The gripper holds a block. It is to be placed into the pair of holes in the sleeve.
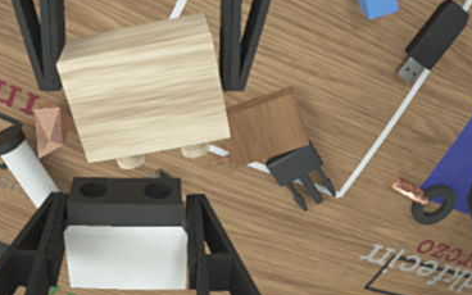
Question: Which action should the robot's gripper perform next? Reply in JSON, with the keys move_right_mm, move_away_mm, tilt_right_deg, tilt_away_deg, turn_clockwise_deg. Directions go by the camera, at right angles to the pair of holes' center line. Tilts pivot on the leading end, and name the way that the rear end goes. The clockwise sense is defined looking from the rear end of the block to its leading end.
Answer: {"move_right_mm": -11.3, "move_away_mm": -2.6, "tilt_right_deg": 12, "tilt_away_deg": 3, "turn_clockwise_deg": 0}

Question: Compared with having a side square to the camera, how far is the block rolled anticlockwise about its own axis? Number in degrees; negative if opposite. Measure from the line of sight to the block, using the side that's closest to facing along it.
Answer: -8

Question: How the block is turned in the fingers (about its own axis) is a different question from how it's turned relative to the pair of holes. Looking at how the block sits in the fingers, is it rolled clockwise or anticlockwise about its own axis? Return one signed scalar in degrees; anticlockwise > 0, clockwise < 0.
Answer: 0

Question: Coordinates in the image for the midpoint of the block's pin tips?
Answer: [164, 156]

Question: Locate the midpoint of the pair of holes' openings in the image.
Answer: [125, 190]

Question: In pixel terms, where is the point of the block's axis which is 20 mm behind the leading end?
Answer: [148, 96]

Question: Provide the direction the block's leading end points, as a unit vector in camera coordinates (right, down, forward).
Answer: [0.21, 0.91, 0.36]

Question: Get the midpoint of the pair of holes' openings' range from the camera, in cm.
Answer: 15.9 cm

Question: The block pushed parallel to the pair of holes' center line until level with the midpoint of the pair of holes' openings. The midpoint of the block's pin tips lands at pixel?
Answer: [164, 184]

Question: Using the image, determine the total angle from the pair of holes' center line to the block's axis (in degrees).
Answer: 12
